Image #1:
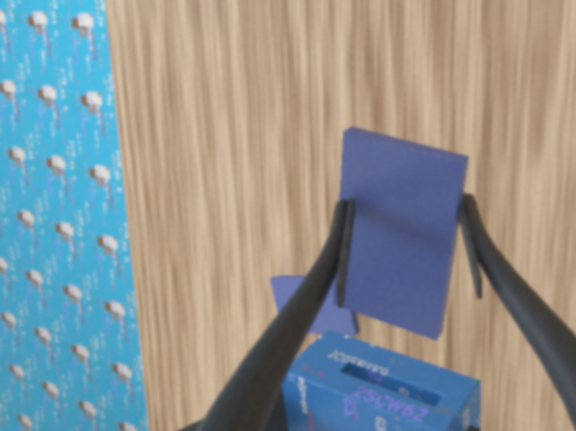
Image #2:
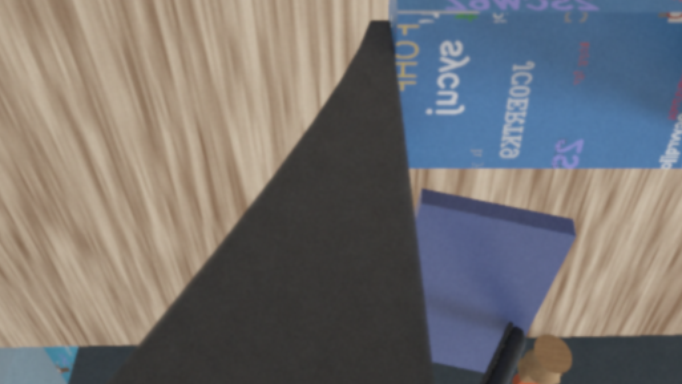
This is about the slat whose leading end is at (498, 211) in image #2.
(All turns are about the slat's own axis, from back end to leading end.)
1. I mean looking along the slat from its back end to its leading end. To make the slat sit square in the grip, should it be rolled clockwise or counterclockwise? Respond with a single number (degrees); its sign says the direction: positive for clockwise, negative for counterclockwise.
-24.8

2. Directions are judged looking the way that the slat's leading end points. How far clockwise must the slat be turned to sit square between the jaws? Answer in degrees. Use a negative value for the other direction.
-24.8

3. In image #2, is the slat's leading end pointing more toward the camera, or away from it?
toward

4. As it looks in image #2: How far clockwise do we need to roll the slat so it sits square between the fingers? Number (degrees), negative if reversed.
+24.8
